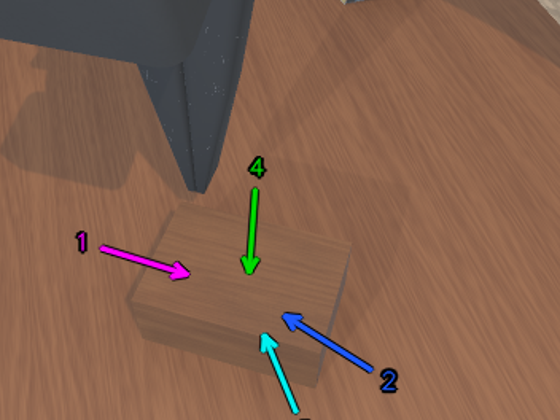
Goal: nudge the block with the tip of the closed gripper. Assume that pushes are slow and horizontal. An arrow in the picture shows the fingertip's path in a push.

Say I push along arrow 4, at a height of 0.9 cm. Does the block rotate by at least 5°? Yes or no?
No
